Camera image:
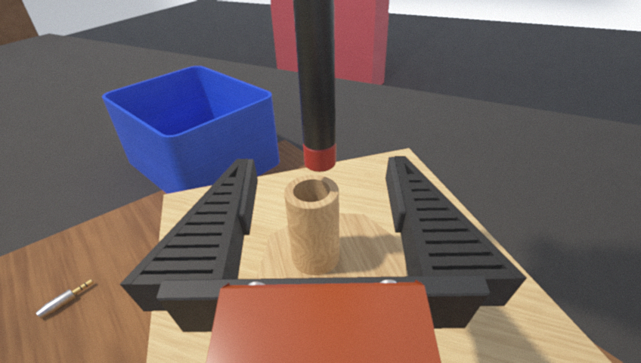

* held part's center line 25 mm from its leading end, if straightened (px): (318, 119)
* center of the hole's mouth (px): (311, 190)
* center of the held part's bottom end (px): (320, 164)
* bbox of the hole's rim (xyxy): [292, 179, 330, 202]
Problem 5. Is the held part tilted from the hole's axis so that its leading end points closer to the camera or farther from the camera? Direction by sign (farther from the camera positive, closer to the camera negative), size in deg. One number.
0
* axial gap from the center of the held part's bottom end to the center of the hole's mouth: 12.1 mm
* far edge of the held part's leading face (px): (319, 157)
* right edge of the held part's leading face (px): (333, 163)
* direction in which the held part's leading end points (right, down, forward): [0.03, 0.80, 0.59]
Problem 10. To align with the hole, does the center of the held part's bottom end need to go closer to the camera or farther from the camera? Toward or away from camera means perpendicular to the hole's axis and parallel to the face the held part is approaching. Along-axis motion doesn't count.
closer
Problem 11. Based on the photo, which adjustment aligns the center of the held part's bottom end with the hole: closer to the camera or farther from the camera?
closer
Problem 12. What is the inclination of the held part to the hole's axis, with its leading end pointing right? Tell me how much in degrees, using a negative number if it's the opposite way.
0
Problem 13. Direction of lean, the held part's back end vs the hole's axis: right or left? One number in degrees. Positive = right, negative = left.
0
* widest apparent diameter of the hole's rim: 37 px
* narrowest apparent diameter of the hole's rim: 23 px
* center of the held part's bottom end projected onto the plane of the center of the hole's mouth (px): (321, 183)
